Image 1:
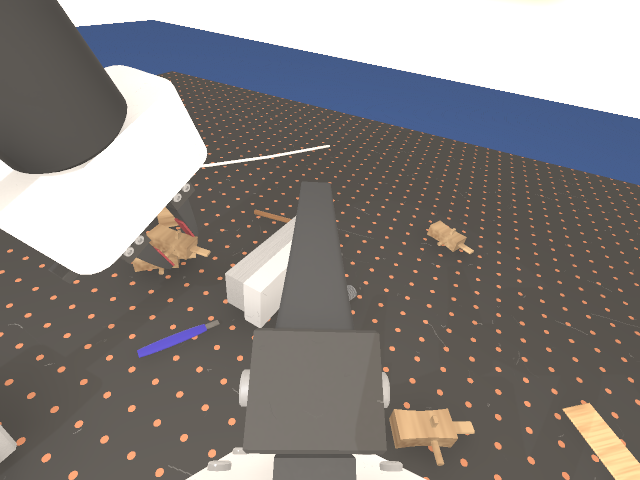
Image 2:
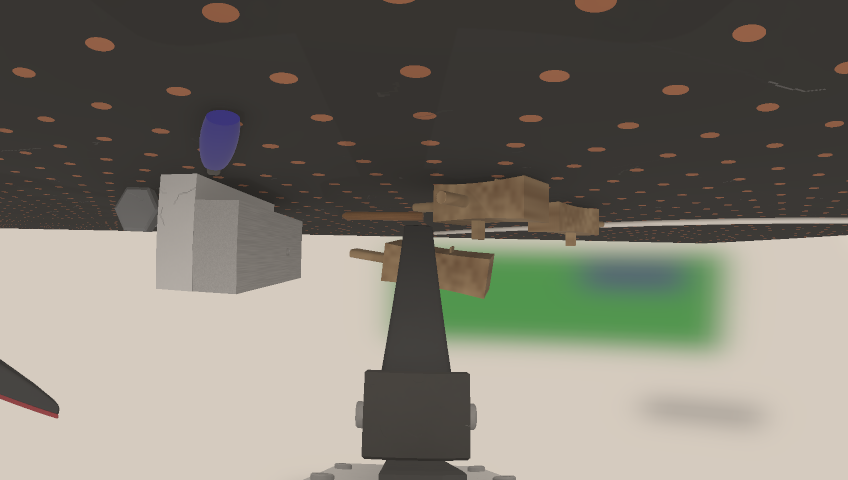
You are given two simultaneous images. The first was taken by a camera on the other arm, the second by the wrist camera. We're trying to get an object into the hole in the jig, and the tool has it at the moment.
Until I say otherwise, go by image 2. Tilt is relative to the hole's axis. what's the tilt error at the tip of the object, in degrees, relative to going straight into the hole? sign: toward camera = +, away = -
-17°
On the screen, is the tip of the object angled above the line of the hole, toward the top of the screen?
Yes
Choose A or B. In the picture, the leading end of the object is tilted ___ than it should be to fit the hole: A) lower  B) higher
B
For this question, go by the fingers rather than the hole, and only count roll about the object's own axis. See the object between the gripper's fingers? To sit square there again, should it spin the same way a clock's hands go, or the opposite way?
It should spin the same way as a clock's hands, by 33°.
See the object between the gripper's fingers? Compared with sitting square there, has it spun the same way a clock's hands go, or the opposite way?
It has spun the opposite way to a clock's hands, by 33°.
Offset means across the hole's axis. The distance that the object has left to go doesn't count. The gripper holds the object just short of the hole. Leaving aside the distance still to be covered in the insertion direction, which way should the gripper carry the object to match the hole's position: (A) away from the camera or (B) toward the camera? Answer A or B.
A
